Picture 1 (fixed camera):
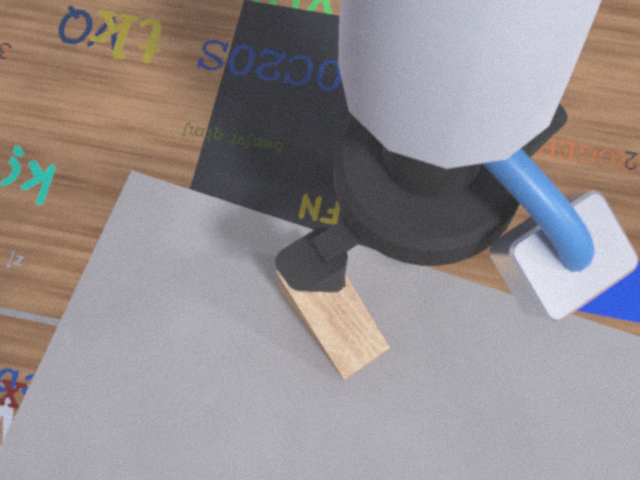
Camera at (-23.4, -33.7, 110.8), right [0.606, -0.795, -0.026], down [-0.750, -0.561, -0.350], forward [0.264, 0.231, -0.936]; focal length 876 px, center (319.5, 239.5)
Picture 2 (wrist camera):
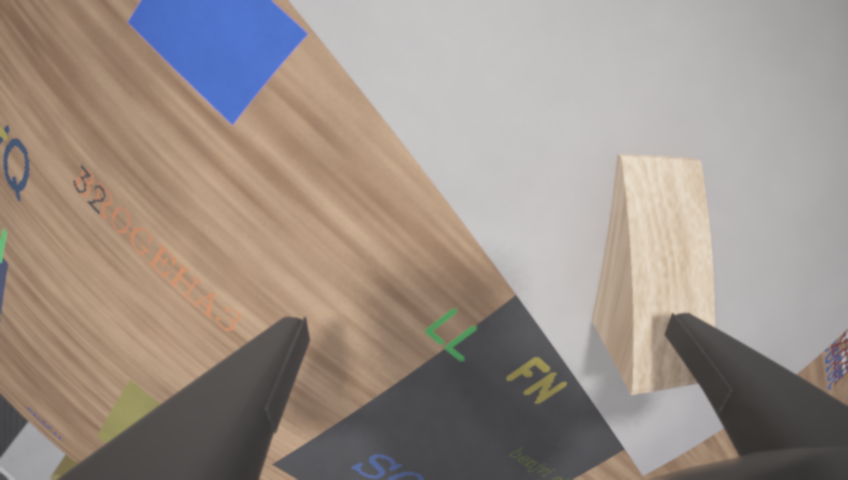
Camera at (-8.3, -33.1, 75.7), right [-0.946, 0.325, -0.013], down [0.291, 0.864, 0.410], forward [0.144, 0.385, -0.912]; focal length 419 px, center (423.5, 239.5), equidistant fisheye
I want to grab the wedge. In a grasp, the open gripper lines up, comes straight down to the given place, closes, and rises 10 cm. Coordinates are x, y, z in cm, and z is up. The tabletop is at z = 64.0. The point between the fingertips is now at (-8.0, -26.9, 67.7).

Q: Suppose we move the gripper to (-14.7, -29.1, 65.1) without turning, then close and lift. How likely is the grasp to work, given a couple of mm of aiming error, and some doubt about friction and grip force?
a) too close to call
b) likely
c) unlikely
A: c

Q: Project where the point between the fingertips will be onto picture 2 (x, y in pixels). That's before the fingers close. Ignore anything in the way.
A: (681, 145)

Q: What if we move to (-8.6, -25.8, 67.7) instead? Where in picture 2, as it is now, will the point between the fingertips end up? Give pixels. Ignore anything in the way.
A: (534, 356)

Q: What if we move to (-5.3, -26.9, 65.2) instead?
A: (399, 304)
